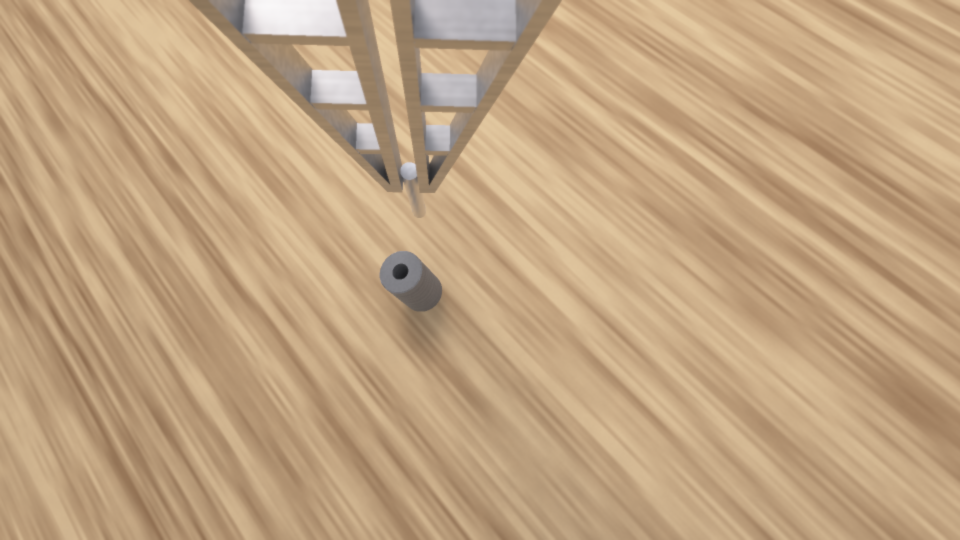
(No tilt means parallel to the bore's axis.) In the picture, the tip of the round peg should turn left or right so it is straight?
right
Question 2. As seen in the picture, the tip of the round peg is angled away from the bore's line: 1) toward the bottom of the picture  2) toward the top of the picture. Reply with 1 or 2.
2
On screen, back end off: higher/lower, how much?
Lower, 14°
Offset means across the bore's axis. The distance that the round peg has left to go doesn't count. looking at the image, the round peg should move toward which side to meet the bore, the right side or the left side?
the left side
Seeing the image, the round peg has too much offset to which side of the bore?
The right
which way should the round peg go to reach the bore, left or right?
left
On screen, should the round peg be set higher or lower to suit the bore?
lower
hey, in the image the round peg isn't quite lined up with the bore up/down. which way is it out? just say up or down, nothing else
up
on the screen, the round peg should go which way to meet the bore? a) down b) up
a
